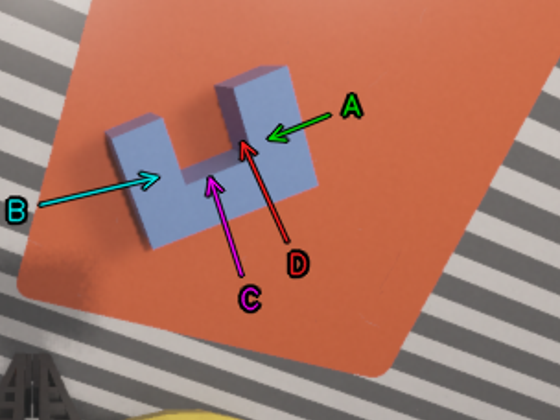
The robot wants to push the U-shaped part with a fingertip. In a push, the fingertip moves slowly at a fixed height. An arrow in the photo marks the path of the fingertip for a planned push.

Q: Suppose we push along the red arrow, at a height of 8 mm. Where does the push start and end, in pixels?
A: From (287, 241) to (242, 142)

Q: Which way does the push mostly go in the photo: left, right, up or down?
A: up

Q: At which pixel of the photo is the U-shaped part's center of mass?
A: (209, 164)

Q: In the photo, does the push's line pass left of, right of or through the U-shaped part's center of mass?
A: Right of it

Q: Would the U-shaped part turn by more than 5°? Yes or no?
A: Yes
